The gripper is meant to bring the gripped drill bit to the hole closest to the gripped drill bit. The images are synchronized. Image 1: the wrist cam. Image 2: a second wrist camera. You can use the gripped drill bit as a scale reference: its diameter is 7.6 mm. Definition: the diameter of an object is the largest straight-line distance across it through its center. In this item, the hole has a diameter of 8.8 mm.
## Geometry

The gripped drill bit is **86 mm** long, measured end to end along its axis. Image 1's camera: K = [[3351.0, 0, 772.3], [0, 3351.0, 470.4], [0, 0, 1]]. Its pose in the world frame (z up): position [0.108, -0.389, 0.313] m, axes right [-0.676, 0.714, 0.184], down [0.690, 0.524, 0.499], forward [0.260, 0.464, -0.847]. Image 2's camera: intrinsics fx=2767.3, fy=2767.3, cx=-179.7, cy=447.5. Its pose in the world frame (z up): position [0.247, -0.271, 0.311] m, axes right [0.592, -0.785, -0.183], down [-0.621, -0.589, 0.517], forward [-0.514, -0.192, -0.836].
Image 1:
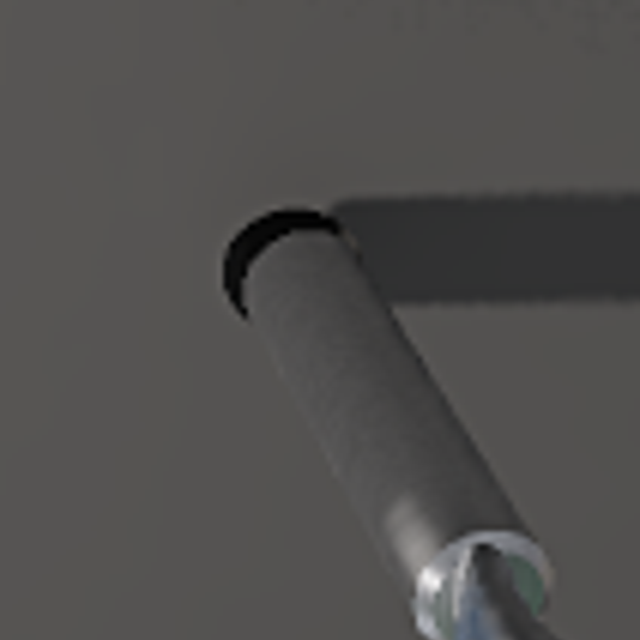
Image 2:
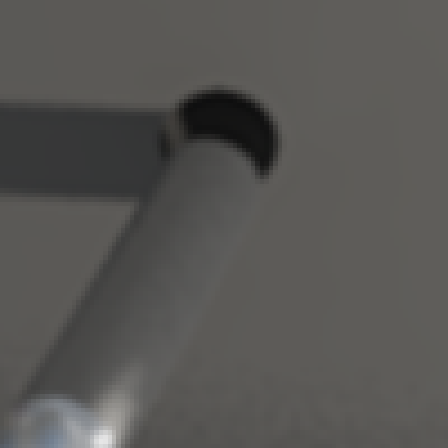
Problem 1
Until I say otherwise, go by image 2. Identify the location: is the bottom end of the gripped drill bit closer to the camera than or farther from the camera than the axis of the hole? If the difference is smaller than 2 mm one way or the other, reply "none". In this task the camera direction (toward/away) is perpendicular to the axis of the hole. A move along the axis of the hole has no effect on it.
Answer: none
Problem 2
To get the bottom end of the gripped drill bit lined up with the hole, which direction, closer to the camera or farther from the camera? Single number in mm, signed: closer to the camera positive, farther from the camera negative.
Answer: 1.4
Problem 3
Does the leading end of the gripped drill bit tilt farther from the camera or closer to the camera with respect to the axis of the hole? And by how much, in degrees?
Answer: 2° closer
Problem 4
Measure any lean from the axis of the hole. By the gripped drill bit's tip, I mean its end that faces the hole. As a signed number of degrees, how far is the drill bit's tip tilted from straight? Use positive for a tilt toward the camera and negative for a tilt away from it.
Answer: +2°
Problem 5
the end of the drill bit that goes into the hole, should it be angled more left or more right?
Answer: left
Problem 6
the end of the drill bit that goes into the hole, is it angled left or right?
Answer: right
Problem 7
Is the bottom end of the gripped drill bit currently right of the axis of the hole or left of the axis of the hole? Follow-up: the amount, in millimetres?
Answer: 0.1 mm left
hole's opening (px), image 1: (293, 271)
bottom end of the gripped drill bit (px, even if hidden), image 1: (301, 281)
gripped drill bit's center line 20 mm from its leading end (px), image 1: (389, 432)
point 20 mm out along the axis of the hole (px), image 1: (315, 427)
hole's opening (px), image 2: (219, 143)
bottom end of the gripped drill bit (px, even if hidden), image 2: (212, 183)
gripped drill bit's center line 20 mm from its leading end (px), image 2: (137, 312)
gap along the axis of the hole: 4.1 mm
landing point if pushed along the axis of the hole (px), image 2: (215, 159)
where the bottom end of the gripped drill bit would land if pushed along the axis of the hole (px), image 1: (296, 252)
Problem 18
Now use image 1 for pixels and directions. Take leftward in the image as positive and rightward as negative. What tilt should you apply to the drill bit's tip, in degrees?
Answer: -11°
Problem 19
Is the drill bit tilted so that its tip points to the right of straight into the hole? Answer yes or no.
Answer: no
